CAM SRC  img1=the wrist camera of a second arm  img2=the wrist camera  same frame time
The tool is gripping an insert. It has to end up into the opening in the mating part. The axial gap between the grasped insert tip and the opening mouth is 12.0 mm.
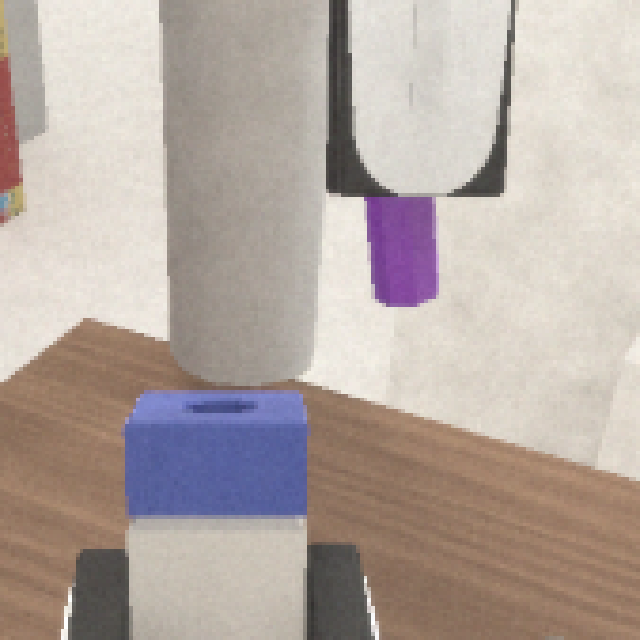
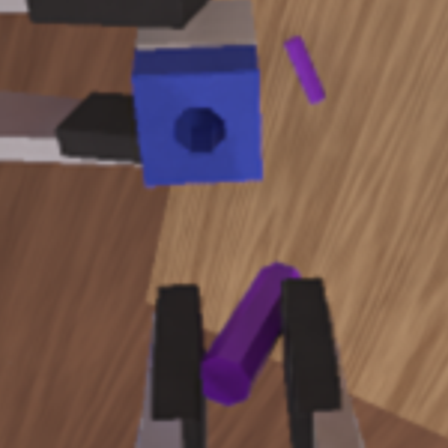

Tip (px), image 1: (406, 292)
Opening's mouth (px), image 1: (218, 406)
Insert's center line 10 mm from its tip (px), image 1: (401, 214)
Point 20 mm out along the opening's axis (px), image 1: (217, 228)
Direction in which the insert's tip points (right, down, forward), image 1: [0.14, 0.79, 0.59]
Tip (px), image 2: (281, 283)
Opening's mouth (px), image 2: (199, 131)
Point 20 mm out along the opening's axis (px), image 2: (199, 195)
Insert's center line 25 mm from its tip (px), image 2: (234, 363)
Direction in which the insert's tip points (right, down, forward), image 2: [0.28, -0.47, 0.83]
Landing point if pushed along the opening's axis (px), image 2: (276, 243)
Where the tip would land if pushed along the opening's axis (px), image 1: (403, 389)
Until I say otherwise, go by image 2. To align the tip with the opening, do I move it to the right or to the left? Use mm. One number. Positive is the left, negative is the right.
11.9
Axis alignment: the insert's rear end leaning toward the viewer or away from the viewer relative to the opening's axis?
Toward
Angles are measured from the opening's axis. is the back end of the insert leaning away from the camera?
no
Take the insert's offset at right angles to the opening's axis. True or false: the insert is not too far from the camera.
False
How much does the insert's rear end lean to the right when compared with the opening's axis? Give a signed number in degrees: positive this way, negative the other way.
-19
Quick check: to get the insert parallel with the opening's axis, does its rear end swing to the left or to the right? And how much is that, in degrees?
Right, 19°
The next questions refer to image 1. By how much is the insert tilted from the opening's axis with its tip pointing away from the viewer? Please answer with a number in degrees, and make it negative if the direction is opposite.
20
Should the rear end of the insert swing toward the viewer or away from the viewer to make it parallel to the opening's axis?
Away
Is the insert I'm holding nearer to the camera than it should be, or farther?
It's farther than it should be.
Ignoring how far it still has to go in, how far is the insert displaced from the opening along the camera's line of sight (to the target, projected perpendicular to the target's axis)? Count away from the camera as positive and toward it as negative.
+13.1 mm
